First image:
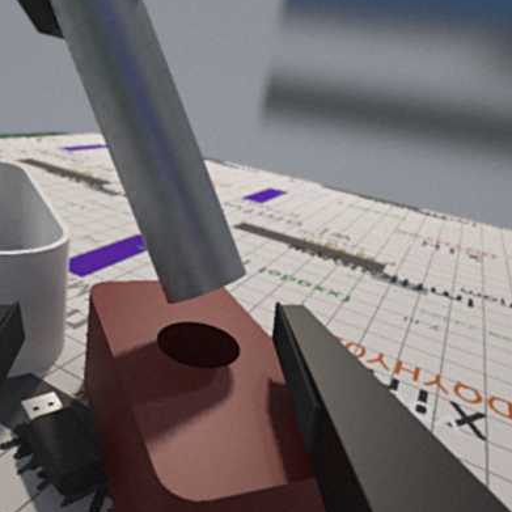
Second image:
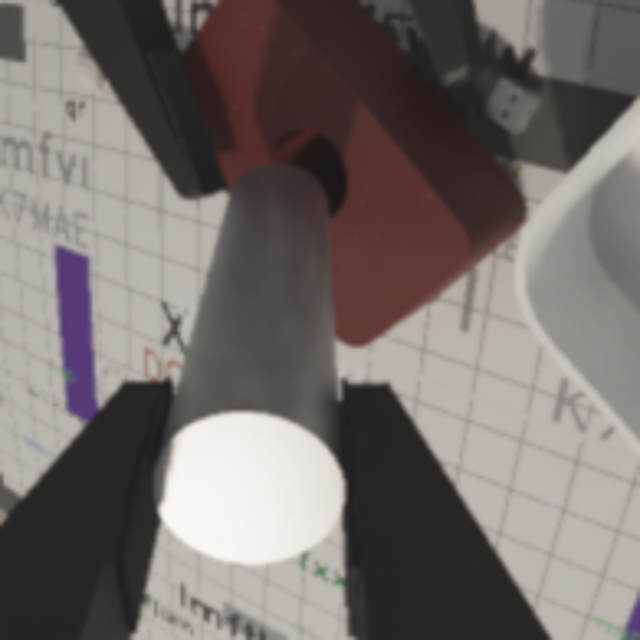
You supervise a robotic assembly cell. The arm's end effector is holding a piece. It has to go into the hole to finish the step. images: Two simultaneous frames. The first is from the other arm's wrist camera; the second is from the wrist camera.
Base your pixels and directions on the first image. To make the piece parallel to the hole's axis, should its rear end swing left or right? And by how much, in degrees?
31° right
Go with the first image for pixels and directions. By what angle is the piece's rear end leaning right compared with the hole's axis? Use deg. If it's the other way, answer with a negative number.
-31
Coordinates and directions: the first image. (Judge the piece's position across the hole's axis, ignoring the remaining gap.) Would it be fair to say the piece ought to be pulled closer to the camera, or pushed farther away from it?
pulled
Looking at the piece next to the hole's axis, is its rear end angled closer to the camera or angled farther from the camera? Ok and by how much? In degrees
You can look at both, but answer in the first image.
17° farther
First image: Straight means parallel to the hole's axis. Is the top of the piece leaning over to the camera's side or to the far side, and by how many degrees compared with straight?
To the far side, 17 degrees.
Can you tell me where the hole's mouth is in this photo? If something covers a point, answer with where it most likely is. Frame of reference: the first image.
(198, 343)
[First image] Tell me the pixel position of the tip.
(206, 287)
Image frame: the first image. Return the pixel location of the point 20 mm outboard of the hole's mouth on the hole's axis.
(208, 286)
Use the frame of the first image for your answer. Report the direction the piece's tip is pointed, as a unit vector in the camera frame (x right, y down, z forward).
[0.36, 0.93, 0.06]
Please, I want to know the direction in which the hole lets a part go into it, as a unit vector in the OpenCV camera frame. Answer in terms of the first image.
[-0.14, 0.91, 0.39]
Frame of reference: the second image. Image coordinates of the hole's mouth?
(306, 177)
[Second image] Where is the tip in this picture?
(277, 211)
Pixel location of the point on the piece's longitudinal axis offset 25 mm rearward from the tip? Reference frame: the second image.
(273, 248)
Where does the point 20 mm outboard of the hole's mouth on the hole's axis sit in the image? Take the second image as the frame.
(261, 193)
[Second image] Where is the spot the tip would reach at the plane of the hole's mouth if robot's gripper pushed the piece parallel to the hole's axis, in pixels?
(314, 197)
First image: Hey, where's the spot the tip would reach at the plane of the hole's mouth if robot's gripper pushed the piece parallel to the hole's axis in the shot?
(198, 333)
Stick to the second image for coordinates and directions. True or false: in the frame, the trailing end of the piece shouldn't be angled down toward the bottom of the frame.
True
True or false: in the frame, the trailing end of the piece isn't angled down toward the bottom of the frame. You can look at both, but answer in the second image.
False
